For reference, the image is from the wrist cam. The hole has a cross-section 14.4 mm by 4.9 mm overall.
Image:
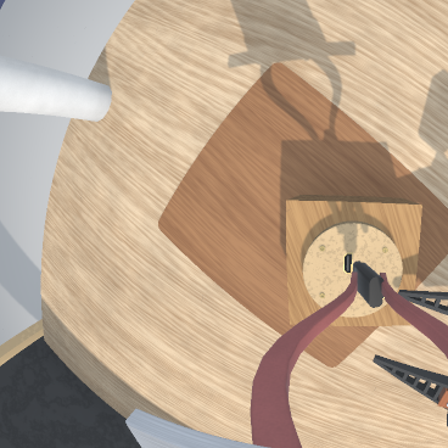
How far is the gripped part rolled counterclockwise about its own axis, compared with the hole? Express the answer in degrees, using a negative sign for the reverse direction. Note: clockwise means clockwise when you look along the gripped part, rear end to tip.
1.3
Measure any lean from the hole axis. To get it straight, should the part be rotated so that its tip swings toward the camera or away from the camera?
Away from the camera
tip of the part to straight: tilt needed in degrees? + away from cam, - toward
+2.3°
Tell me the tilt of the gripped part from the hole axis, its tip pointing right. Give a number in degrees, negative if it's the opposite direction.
-15.0
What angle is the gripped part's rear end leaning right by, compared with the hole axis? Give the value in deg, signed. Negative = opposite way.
15.0
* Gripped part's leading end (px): (355, 271)
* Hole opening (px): (348, 263)
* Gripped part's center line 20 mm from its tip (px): (366, 282)
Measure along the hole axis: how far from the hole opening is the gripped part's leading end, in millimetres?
Can't tell exactly at this size: about 0 to 18 mm. A closer look would settle it.
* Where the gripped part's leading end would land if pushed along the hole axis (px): (354, 264)
